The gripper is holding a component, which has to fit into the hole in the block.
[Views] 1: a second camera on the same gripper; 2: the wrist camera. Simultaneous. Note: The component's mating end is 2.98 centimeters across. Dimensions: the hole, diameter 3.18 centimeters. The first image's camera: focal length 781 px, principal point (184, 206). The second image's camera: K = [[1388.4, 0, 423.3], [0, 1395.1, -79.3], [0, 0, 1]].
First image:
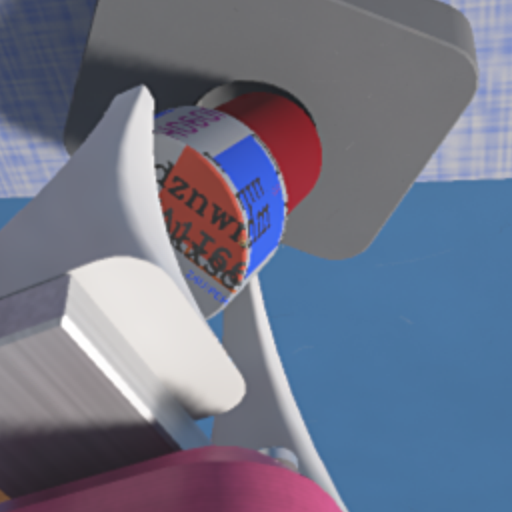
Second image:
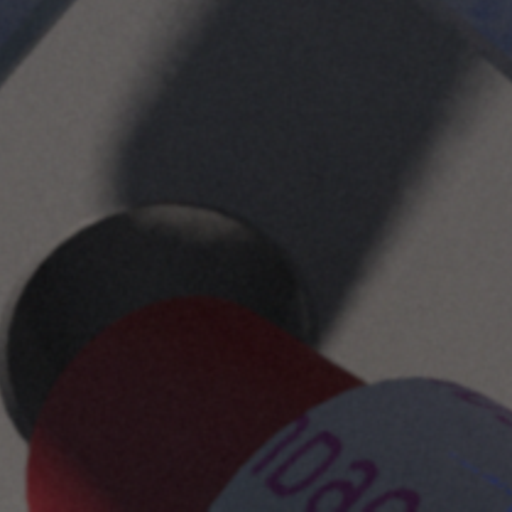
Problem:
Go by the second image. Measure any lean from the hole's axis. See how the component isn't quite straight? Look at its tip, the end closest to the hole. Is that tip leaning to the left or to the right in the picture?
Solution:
Left

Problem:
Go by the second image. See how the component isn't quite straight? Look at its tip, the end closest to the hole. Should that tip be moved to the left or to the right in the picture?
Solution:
Right

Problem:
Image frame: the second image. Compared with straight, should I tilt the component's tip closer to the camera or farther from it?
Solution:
Closer to the camera.

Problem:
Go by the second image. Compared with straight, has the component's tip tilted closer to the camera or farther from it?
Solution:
Farther from the camera.

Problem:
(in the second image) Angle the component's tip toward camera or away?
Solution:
toward

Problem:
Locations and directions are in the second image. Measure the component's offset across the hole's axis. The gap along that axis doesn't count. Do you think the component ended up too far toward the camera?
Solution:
No
